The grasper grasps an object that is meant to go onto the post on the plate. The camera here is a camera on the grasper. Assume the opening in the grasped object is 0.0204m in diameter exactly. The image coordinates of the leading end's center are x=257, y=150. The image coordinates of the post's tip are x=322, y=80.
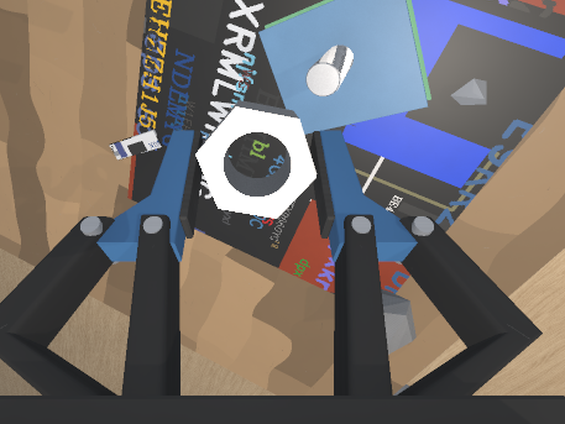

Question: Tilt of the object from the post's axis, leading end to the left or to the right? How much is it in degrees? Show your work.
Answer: Leading end at x=257, y=150
10 mm back along its center line: x=257, y=158
If it were straight, that would be at x=245, y=164
The difference has a component of 10.6 px to the right
At about 2.94 px/mm, that's 10.6 / 2.94 = 3.6 mm
Its tail end leans asin(3.6 / 10) = 21° that way, so its leading end points to the left
Answer: Left, 21°
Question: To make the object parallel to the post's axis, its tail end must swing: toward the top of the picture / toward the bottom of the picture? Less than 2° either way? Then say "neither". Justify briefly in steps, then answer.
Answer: Leading end at x=257, y=150
10 mm back along its center line: x=257, y=158
If it were straight, that would be at x=245, y=164
The difference has a component of 5.9 px toward the top of the picture
At about 2.71 px/mm, that's 5.9 / 2.71 = 2.2 mm
Its tail end leans asin(2.2 / 10) = 13° that way, so its leading end points toward the bottom of the picture
Answer: Down
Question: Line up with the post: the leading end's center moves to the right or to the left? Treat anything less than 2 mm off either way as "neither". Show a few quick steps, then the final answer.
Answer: Leading end at x=257, y=150, post at x=322, y=80
Gap along the axis ≈ 87.2 mm
Pushed straight on, it lands at x=314, y=84
Its miss has a component of 7.8 px to the left
Scale that way ≈ 1.77 px/mm
Offset = 7.8 / 1.77 = 4.4 mm
Answer: Right
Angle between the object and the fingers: 33°
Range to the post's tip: 19.0 cm
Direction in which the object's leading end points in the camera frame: [0.00, -0.28, 0.96]
